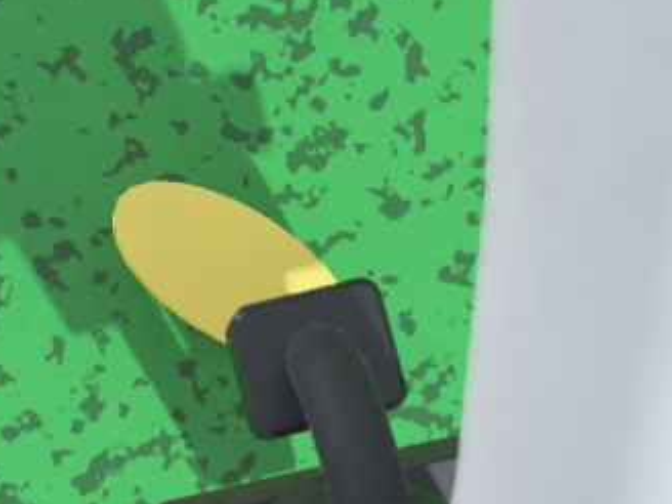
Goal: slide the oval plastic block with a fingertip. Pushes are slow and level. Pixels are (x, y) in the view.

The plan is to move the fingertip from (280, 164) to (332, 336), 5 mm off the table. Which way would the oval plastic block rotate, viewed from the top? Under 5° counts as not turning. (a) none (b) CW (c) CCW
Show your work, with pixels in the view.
In the view, it goes mostly down.
The center of mass is at (228, 274).
The push's line passes right of the center of mass.
Pushing down, right of the center of mass, turns it clockwise.
Answer: b
